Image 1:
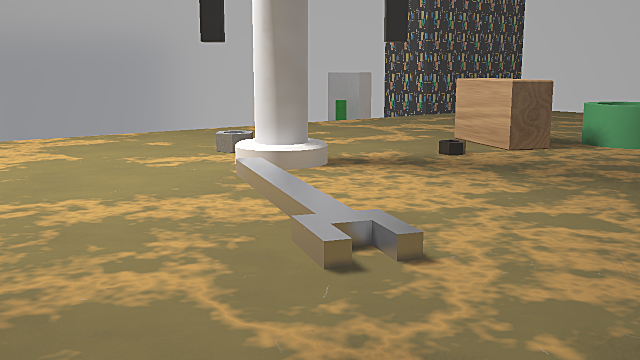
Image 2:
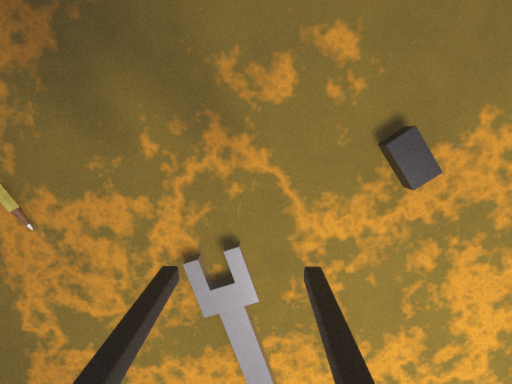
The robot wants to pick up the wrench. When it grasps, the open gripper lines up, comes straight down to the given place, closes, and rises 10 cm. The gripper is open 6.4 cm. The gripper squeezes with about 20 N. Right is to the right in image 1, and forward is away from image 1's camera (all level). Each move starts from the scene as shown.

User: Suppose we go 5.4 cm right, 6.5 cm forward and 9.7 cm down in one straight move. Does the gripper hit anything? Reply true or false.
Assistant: true

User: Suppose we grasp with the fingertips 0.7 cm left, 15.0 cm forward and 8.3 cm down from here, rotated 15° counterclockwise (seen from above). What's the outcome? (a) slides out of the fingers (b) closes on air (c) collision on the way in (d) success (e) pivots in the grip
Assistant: b
